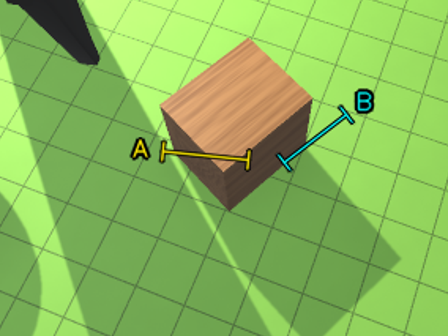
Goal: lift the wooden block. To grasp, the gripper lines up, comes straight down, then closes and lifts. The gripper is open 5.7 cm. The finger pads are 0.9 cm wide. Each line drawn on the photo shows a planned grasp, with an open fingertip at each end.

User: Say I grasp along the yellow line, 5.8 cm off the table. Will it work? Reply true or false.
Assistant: false
